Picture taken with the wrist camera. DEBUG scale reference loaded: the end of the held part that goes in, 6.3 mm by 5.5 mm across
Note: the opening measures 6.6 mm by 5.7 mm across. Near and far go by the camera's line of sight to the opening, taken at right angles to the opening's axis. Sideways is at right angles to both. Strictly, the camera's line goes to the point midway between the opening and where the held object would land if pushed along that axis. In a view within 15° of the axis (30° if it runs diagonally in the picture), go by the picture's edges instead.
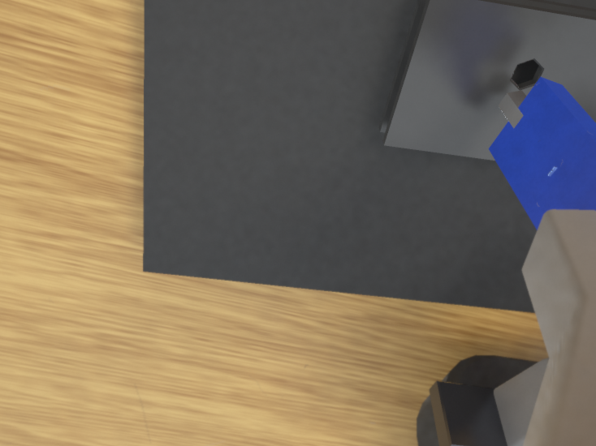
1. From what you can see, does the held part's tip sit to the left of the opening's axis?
yes

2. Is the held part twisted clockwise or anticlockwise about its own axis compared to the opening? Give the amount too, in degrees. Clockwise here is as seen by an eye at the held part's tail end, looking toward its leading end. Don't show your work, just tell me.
clockwise, 12°

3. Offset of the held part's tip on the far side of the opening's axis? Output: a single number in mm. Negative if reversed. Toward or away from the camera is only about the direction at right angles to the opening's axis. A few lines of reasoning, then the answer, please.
Leading end at (512, 102), opening at (527, 74)
Gap along the axis ≈ 4.8 mm
Pushed straight in, it lands at (505, 92)
Its miss has a component of 1.7 px further from the camera
Scale that way ≈ 3.84 px/mm
Offset = 1.7 / 3.84 = 0.4 mm
Answer: +0.4

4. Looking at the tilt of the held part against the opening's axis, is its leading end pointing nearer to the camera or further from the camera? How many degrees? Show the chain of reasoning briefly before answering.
If it were straight, the held part would be seen about 34° from end-on
It's seen about 39° from end-on
Its tail end leans 39 - 34 = 5° further from the camera, so its leading end points nearer to the camera
Answer: nearer, 5°

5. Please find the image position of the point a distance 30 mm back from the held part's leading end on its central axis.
(573, 186)

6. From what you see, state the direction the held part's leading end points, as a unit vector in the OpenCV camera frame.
[-0.08, -0.70, 0.71]
